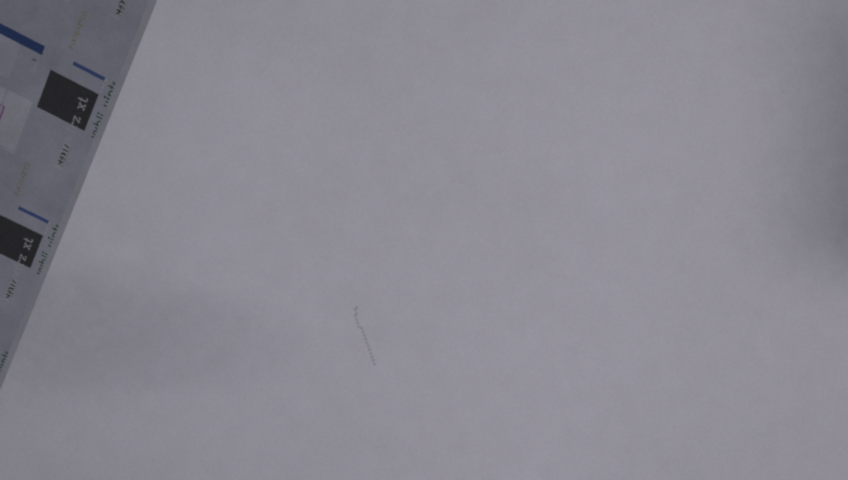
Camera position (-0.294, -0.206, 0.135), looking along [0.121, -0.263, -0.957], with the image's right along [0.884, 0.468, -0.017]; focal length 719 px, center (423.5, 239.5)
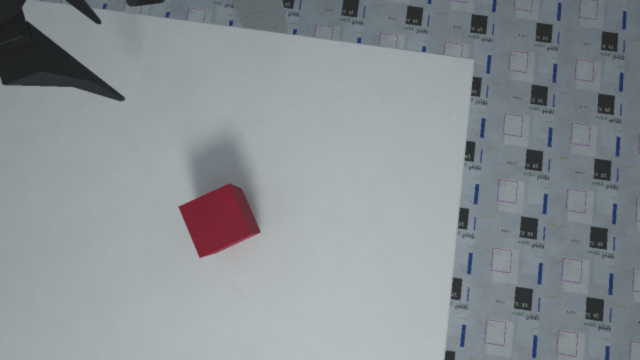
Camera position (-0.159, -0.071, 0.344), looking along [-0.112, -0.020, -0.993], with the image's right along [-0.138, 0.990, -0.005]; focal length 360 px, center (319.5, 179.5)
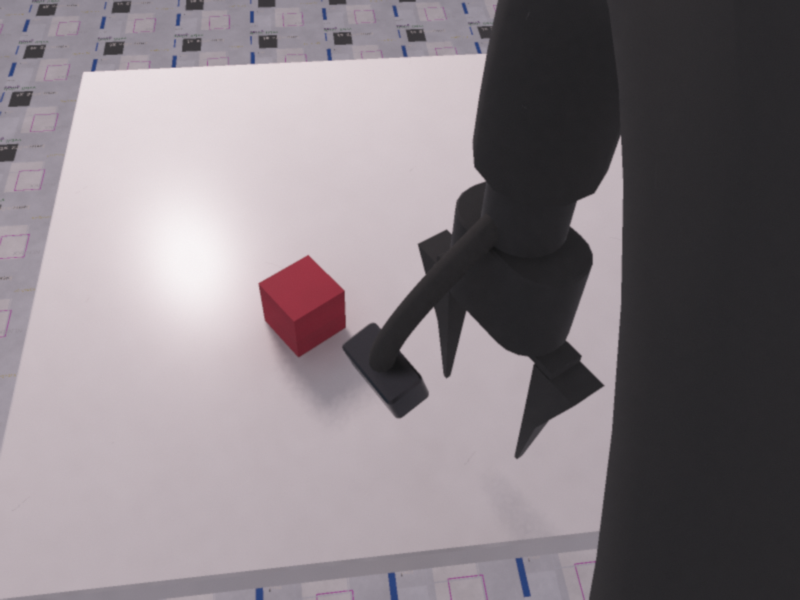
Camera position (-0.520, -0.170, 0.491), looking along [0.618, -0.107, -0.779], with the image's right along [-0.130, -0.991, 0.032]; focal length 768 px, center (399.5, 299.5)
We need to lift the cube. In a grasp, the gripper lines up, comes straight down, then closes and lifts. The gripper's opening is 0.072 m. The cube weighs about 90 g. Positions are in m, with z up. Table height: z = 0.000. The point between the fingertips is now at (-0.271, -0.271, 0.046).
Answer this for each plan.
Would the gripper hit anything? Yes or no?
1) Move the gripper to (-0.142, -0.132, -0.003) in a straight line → Yes
